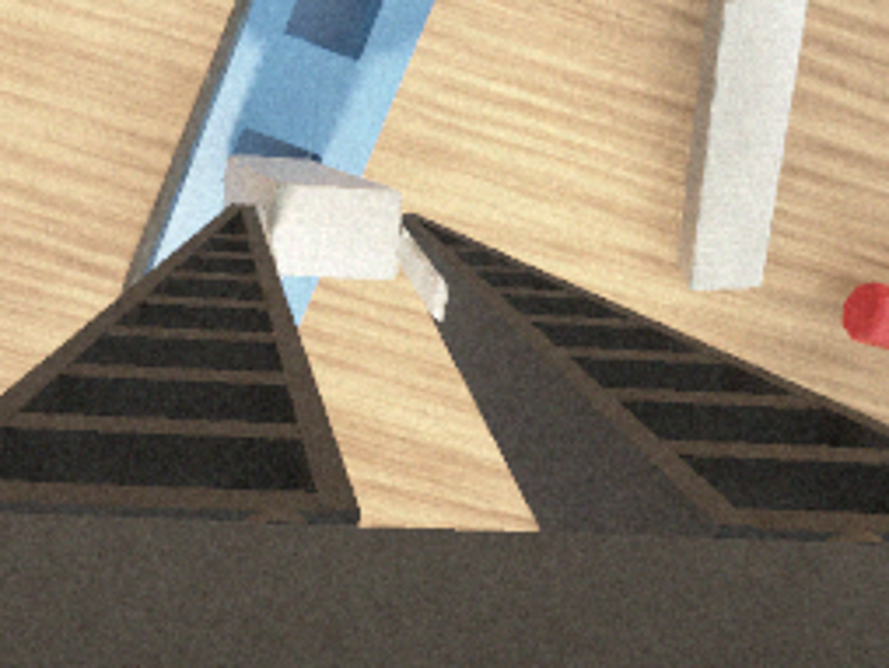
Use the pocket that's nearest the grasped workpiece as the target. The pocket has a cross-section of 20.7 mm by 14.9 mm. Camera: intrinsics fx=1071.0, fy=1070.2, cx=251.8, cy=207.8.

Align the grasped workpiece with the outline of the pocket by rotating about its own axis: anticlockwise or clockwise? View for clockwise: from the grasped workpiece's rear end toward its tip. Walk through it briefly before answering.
Across its tip, its midline runs from (264, 216) to (268, 156)
Matched to the pocket, that would run from (255, 214) to (276, 158)
So it's rolled about 17° anticlockwise
Answer: Clockwise
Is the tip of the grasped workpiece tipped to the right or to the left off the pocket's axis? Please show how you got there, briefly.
Tip at (266, 186)
50 mm back along its center line: (300, 208)
If it were straight, that would be at (284, 247)
The difference has a component of 15.5 px to the right
At about 5.45 px/mm, that's 15.5 / 5.45 = 2.8 mm
Its rear end leans asin(2.8 / 50) = 3° that way, so its tip points to the left
Answer: Left
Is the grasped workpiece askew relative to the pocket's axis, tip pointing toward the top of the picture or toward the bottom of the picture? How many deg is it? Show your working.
Tip at (266, 186)
50 mm back along its center line: (300, 208)
If it were straight, that would be at (284, 247)
The difference has a component of 38.3 px toward the top of the picture
At about 5.27 px/mm, that's 38.3 / 5.27 = 7.3 mm
Its rear end leans asin(7.3 / 50) = 8° that way, so its tip points toward the bottom of the picture
Answer: Down, 8°
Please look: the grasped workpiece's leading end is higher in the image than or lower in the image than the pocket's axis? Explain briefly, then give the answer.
Tip at (266, 186), pocket at (272, 170)
Gap along the axis ≈ 11.0 mm
Pushed straight in, it lands at (263, 176)
Its miss has a component of 6.2 px toward the bottom of the picture
Scale that way ≈ 4.1 px/mm
Offset = 6.2 / 4.1 = 1.5 mm
Answer: Lower
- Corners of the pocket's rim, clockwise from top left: (243, 126), (324, 156), (300, 213), (220, 183)
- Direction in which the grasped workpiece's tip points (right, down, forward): [-0.11, -0.10, 0.99]
